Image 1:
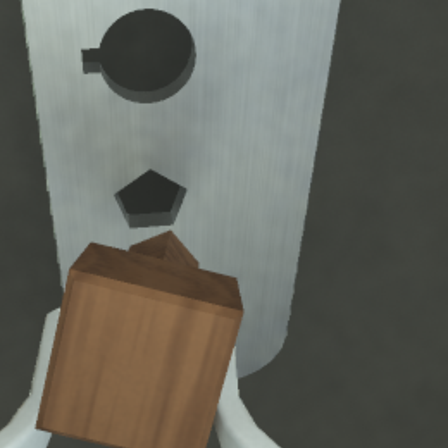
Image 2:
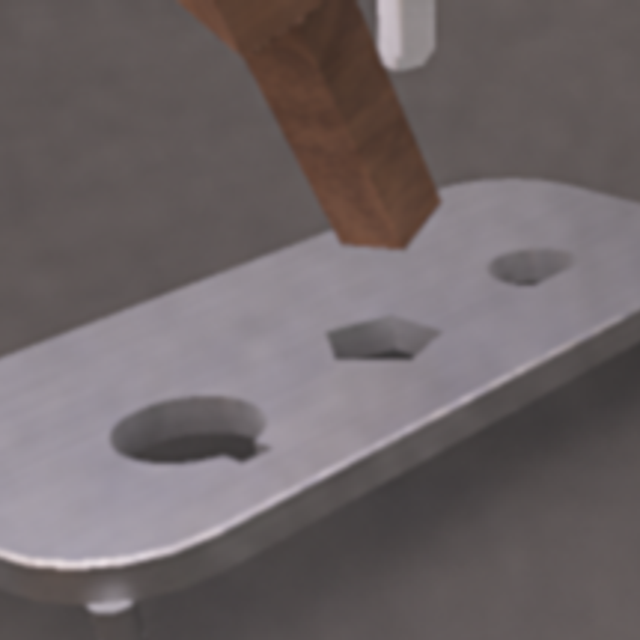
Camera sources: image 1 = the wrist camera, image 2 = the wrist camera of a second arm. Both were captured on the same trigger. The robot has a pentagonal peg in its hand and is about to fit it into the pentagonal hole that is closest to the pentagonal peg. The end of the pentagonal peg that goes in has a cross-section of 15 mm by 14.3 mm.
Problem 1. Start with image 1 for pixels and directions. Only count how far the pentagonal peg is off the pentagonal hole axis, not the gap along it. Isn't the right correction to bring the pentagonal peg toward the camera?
Yes
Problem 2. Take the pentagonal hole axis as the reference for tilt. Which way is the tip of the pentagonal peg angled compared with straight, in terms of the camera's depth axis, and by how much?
Away from the camera, 28.4°
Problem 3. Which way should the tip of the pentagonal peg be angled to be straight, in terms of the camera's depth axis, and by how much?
Toward the camera, 28.4°
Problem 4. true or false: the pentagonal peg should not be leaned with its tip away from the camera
true
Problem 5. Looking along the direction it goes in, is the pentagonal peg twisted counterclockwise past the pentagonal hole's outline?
No.
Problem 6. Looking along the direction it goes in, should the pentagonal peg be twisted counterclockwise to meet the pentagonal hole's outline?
Yes.
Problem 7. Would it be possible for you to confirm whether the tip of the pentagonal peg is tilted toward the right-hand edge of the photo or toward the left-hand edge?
It is tilted toward the right-hand edge.
